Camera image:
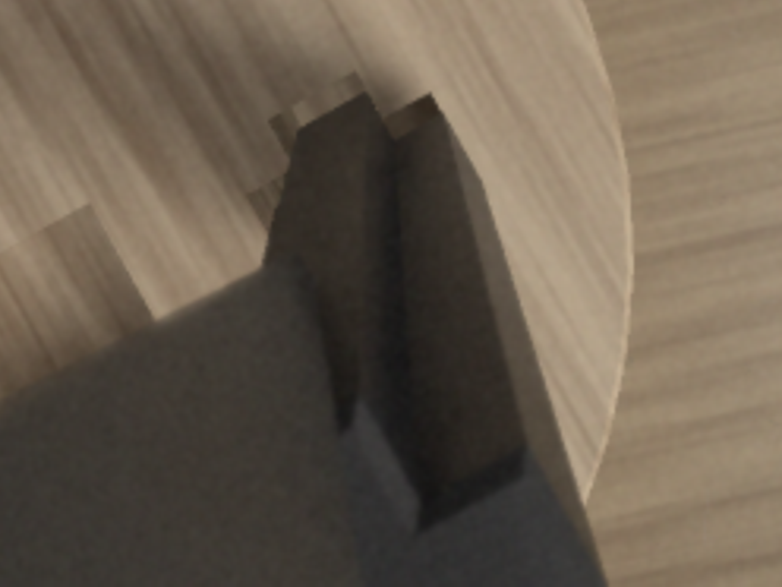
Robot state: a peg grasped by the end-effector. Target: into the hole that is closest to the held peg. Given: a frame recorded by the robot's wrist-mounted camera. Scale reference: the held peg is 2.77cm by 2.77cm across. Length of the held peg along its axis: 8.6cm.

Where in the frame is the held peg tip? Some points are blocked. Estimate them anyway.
(378, 191)
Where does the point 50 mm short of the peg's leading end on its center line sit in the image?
(382, 361)
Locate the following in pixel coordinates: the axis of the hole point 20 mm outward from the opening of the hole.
(361, 238)
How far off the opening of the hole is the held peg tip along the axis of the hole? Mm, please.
4.8 mm
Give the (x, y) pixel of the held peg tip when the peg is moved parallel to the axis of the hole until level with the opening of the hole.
(378, 180)
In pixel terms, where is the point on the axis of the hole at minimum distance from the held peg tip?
(362, 198)
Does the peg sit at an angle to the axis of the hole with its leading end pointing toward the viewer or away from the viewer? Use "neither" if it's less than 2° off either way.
neither
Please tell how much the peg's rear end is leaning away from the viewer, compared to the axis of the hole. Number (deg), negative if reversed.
0
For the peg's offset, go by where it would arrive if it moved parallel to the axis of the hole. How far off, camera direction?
1.1 mm too close to the camera.
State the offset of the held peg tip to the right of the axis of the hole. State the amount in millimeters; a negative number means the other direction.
2.3
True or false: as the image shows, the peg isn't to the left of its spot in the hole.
True
